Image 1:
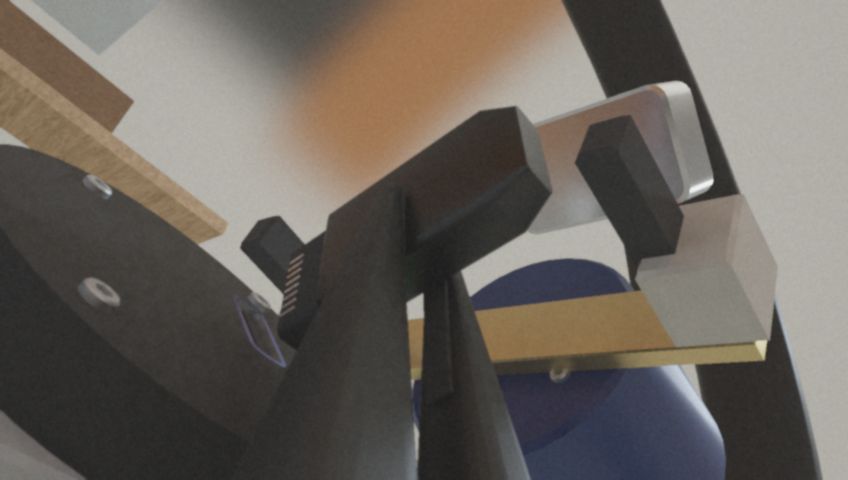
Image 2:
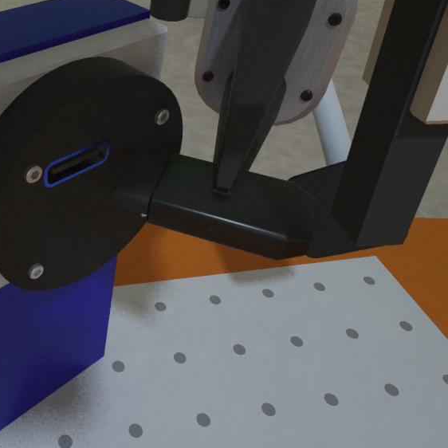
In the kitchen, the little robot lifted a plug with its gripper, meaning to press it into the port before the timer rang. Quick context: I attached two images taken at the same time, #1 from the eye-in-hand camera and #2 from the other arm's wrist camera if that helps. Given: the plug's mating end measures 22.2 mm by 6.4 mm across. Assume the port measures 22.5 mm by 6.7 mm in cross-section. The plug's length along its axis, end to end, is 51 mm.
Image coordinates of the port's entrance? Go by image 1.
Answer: (257, 329)
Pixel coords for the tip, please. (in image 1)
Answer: (296, 300)
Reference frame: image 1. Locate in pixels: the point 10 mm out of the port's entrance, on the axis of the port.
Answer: (292, 290)
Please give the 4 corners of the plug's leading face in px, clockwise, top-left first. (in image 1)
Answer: (291, 249), (314, 268), (301, 356), (274, 336)
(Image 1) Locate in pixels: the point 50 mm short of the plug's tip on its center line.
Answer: (527, 151)
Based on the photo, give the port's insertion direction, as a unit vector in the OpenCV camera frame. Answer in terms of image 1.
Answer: [-0.67, 0.74, 0.00]
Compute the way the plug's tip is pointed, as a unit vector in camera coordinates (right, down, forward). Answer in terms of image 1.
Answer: [-0.78, 0.49, 0.40]
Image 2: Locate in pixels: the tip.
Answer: (124, 176)
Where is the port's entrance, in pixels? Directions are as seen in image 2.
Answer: (78, 162)
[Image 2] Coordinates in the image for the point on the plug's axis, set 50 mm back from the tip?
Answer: (304, 225)
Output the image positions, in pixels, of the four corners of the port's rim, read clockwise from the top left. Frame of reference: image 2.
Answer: (47, 167), (107, 140), (105, 158), (47, 186)
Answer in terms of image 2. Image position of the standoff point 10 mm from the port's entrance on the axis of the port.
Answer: (100, 179)
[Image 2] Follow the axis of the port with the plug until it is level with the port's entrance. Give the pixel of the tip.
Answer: (100, 159)
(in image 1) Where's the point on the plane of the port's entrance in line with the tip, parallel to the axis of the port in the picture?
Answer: (256, 343)
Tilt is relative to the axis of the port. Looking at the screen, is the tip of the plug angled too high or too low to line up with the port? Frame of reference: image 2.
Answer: Too low
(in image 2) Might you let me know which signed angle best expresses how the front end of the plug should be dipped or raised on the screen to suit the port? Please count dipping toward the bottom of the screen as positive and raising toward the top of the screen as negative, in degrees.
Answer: -21°
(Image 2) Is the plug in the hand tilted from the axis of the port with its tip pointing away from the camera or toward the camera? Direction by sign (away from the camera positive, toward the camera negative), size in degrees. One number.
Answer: -20
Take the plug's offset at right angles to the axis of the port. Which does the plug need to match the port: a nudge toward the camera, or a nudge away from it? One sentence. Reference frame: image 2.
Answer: It needs a nudge toward the camera.
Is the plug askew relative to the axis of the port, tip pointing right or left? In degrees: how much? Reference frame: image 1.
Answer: left, 13°
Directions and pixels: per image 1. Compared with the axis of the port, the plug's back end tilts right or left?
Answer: right
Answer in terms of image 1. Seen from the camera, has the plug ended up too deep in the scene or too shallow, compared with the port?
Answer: Too shallow
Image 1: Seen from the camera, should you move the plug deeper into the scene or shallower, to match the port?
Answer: Deeper
